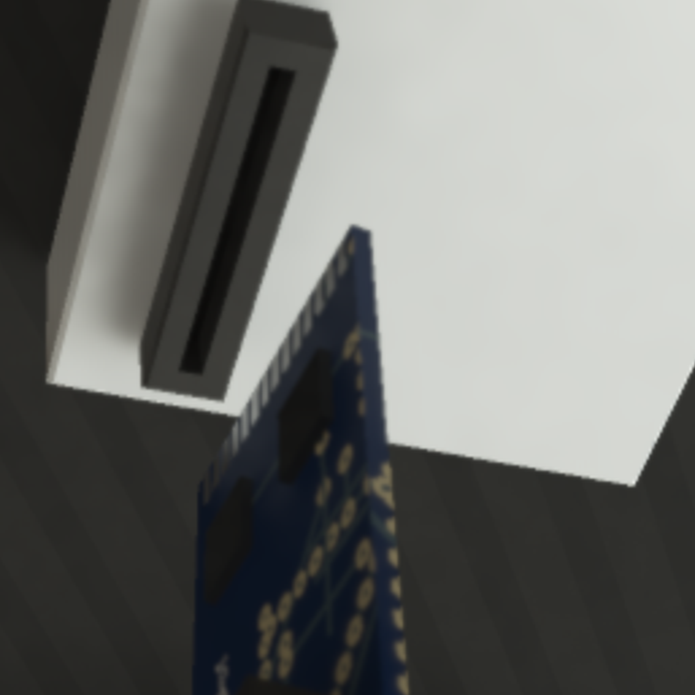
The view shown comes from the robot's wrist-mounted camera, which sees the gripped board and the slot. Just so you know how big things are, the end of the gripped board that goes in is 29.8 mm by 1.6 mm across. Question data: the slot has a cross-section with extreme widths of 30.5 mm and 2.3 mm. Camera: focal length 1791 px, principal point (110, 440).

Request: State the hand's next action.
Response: Tilt the gripped board's tail end 6 deg right and 6 deg to the near side, pivoting on its tip. Twist it 8 deg counterclockwise, as seen from its tail end. Shift the gripped board 2 mm left and 3 mm to the near side. Then slide it straight in.
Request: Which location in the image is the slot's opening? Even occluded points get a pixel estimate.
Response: (234, 229)
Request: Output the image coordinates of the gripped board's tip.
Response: (278, 365)
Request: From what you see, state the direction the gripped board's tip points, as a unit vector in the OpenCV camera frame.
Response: [0.06, -0.69, 0.72]
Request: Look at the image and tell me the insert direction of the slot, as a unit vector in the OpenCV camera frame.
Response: [-0.02, -0.59, 0.81]
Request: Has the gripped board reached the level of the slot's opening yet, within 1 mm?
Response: No
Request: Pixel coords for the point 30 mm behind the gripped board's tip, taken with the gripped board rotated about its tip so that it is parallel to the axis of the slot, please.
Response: (322, 619)
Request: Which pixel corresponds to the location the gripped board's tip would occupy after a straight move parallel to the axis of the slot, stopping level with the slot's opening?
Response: (260, 260)
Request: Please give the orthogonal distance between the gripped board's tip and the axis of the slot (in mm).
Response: 4 mm
